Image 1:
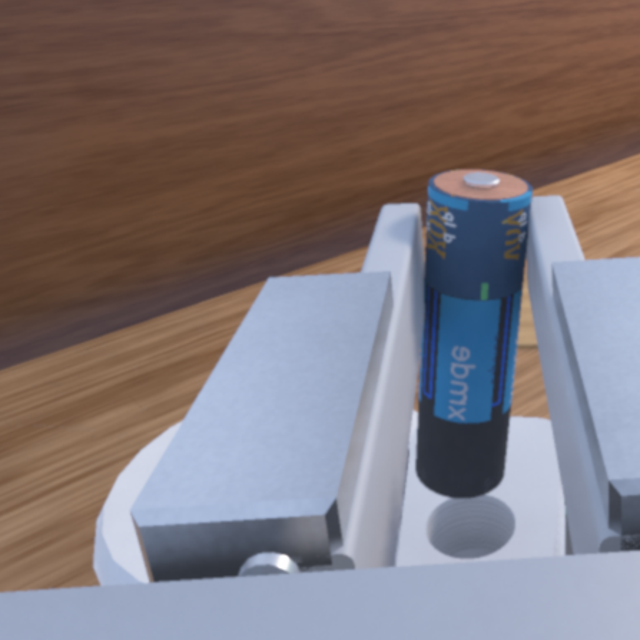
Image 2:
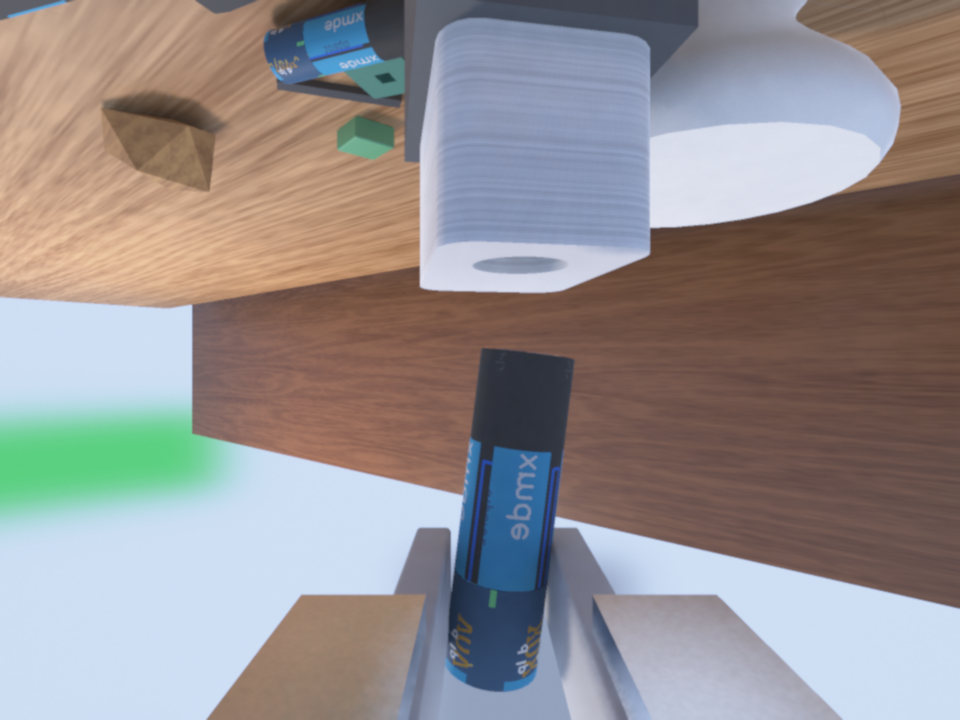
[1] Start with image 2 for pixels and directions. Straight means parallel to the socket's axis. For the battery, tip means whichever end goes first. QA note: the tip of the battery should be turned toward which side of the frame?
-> Left

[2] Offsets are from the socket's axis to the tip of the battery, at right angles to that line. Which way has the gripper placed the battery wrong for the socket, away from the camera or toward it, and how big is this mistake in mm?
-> Toward the camera, 4.1 mm.

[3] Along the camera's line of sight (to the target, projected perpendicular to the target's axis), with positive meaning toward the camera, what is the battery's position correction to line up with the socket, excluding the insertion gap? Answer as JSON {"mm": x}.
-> {"mm": -4.1}

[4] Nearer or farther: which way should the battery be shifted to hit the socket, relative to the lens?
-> Farther

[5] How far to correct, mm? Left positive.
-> 1.7 mm

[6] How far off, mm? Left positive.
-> -1.7 mm

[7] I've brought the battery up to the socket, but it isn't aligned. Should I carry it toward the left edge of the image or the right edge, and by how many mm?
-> The left edge, 1.7 mm
